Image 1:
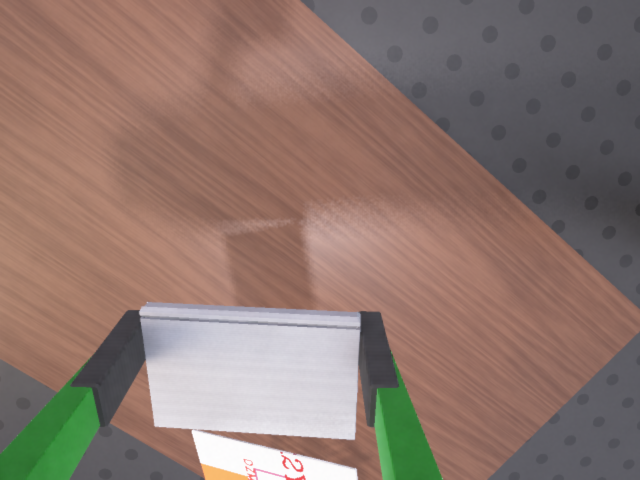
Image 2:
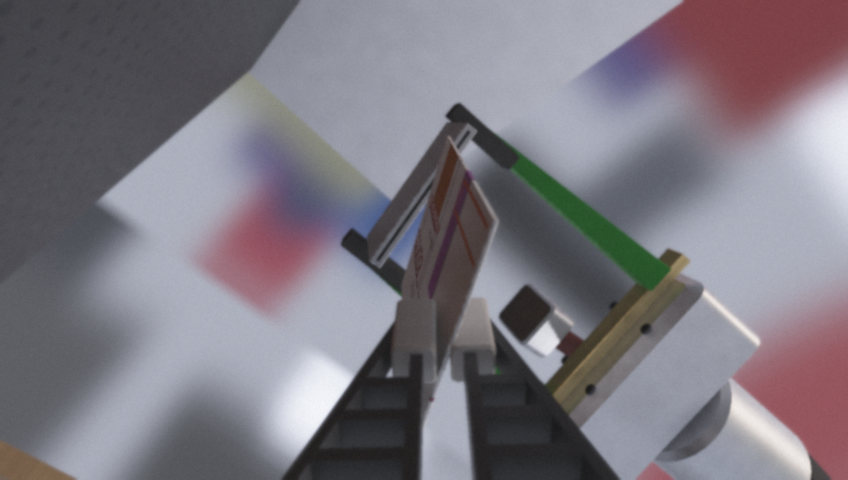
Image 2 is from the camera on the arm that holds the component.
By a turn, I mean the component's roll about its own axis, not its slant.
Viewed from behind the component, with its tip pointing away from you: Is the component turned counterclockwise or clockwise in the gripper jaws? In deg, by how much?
Clockwise, 19°
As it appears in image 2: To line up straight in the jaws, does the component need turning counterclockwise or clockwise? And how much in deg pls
Counterclockwise, 19°
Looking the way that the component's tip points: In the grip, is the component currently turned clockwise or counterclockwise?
Clockwise
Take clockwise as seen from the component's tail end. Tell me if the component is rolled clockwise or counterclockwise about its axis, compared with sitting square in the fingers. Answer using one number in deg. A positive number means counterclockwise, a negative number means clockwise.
-19
